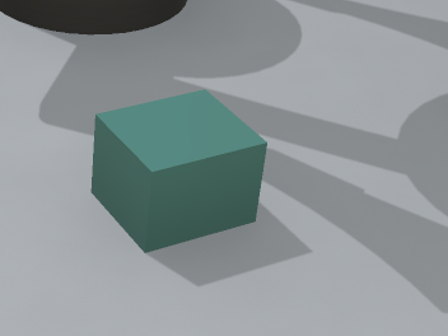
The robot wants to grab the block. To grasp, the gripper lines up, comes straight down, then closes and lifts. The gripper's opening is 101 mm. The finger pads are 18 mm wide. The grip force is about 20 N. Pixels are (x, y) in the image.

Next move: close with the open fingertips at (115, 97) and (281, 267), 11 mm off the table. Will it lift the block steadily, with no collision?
Yes.
